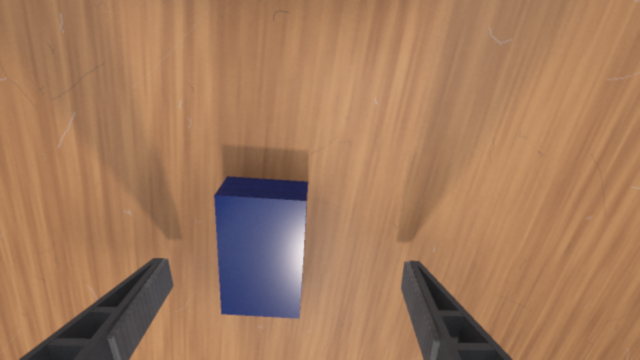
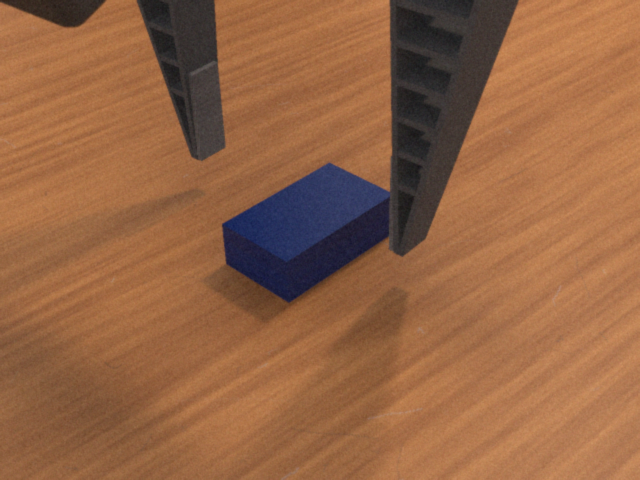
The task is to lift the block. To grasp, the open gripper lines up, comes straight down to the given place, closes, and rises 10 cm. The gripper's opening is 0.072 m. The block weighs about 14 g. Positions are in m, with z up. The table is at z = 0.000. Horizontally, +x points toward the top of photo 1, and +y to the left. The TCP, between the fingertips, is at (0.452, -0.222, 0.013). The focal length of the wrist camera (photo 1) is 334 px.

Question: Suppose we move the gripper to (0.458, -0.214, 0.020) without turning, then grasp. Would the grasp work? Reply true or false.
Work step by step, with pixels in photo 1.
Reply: Open fingertips: (131, 270) and (383, 273)
Their height above the table: 0.020 m
Way in: clear.
Between the pads: nothing. They close 0.006 m short of it.
Answer: false

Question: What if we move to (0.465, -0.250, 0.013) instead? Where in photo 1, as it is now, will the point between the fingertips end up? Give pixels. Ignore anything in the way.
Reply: (379, 236)

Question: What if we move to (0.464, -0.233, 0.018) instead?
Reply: (321, 250)
